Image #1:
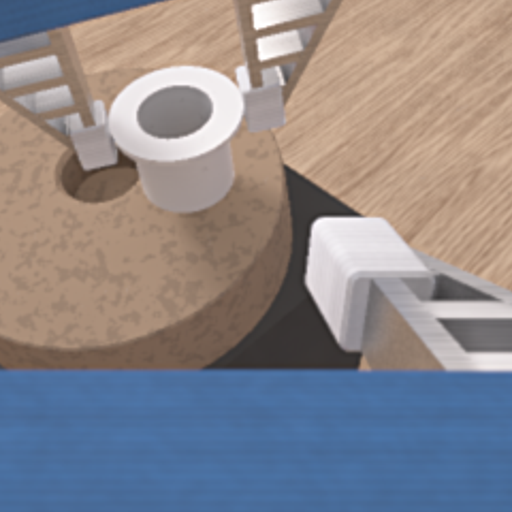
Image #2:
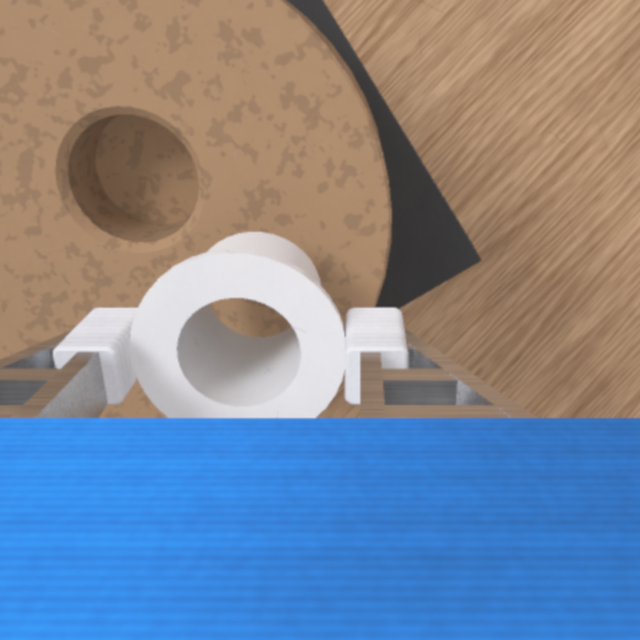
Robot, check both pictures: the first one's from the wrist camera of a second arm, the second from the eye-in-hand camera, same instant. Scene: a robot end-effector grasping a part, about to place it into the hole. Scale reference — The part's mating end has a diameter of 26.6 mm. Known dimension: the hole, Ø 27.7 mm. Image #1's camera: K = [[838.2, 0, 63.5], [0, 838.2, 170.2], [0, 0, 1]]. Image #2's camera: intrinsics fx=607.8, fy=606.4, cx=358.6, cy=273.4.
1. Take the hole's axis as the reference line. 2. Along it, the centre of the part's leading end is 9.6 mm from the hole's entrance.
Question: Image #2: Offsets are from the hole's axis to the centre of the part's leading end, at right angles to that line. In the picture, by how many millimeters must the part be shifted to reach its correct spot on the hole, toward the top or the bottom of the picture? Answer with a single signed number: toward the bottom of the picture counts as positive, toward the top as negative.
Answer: -21.1 mm

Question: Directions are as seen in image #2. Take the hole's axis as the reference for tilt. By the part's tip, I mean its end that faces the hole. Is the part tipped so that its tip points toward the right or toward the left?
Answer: Its tip points toward the left.

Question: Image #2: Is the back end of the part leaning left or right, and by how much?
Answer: Right, 2°

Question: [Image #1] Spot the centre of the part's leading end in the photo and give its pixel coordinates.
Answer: (187, 176)

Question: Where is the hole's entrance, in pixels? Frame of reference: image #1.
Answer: (100, 166)

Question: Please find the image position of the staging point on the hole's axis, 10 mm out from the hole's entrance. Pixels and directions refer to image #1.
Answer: (93, 145)

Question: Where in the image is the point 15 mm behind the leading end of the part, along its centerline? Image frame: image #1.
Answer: (180, 140)

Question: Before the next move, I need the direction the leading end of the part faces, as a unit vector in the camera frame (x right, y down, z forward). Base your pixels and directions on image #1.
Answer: [0.24, 0.67, 0.71]

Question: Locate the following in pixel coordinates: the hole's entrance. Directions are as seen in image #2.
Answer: (130, 182)

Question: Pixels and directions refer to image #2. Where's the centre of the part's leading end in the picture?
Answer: (257, 292)

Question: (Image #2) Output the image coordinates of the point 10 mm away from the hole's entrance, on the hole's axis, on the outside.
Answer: (112, 194)

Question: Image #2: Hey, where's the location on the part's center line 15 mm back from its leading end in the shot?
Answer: (248, 324)

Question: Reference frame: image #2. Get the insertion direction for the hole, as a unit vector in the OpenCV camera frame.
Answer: [0.00, -0.36, 0.93]

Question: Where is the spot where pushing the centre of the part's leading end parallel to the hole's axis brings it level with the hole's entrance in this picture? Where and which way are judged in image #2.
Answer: (264, 276)

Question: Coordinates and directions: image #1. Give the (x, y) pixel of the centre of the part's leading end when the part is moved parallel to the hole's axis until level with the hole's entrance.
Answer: (193, 197)

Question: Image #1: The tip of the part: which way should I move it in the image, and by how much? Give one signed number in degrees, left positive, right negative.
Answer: -2°

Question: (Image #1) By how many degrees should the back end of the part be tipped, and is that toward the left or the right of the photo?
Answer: 2°, toward the left.
